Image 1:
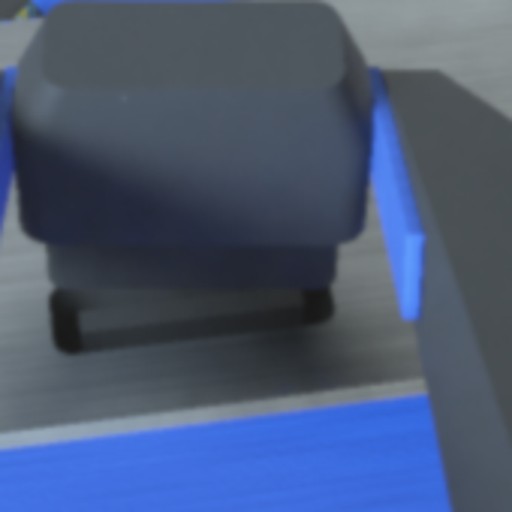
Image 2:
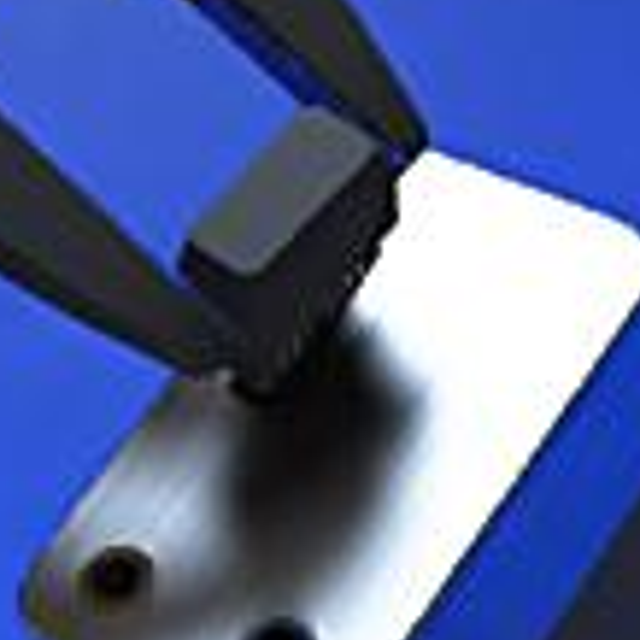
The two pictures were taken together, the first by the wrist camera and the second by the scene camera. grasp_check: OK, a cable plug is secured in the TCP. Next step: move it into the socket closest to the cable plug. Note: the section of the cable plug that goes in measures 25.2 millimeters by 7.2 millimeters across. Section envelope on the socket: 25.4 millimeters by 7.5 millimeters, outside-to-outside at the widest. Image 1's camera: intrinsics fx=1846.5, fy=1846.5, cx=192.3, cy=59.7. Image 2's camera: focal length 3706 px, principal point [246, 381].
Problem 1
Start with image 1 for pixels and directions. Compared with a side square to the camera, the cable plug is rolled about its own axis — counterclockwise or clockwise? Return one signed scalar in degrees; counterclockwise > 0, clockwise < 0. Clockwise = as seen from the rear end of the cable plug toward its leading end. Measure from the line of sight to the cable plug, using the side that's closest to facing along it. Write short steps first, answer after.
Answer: Across its leading end, its midline runs from [49, 258] to [335, 259]
Square to the camera, that would run from [49, 258] to [335, 259]
So it's rolled about 0°
=> 0
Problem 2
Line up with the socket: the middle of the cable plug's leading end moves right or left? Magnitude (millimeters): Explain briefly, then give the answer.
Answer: Leading end at [192, 259], socket at [191, 303]
Gap along the axis ≈ 5.1 mm
Pushed straight in, it lands at [192, 290]
Its miss has a component of 1.1 px right
Scale that way ≈ 11.14 px/mm
Offset = 1.1 / 11.14 = 0.1 mm
=> Left, 0.1 mm
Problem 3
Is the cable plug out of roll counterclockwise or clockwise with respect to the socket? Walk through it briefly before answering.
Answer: Across its leading end, its midline runs from [49, 258] to [335, 259]
Matched to the socket, that would run from [49, 274] to [332, 244]
So it's rolled about 8° clockwise
=> Clockwise
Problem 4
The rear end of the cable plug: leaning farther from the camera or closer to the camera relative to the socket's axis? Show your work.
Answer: If it were straight, the cable plug would be seen about 33° from end-on
It's seen about 41° from end-on
Its rear end leans 41 - 33 = 8° farther from the camera, so its leading end points closer to the camera
=> Farther
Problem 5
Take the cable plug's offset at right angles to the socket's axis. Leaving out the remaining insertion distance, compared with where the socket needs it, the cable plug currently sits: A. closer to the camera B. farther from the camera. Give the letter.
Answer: B
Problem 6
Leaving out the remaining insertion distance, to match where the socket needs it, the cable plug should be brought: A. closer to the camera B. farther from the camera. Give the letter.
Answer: A
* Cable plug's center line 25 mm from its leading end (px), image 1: [193, 48]
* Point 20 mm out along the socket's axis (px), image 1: [190, 172]
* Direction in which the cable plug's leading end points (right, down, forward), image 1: [0.00, 0.74, 0.68]
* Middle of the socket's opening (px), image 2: [302, 325]
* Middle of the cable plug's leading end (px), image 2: [301, 305]
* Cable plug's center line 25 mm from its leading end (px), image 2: [281, 191]
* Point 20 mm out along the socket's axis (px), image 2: [269, 225]
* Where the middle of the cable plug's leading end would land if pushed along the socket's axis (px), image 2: [310, 330]
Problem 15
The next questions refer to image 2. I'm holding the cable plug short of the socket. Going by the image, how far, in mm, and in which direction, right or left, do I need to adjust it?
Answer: 0.7 mm, left
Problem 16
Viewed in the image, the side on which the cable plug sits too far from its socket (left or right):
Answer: Right
